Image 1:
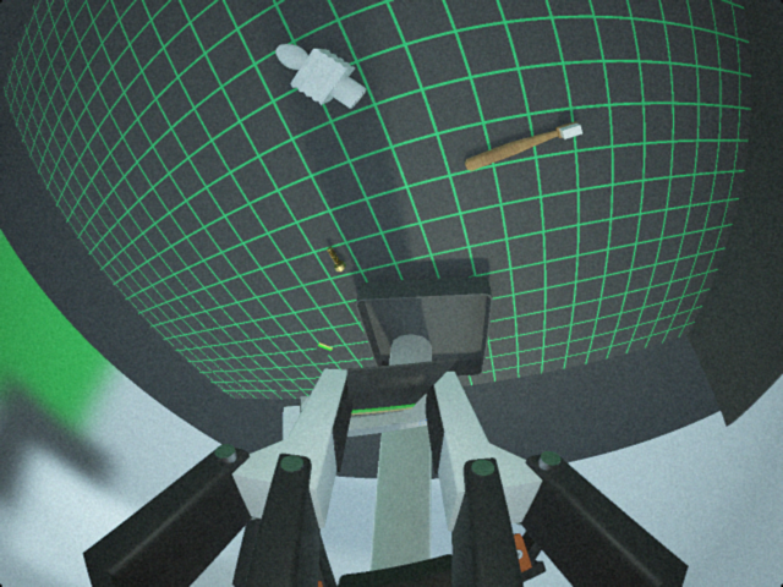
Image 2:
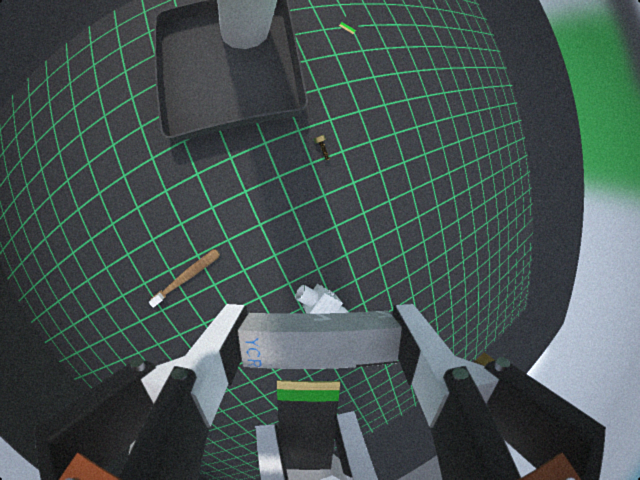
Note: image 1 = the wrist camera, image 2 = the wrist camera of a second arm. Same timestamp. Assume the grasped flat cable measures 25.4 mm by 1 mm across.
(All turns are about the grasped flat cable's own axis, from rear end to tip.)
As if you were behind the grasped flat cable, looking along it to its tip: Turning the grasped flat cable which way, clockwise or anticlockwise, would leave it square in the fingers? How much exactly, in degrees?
9° clockwise
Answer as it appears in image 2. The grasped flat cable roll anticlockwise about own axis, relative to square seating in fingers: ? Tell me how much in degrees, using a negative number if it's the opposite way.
-9
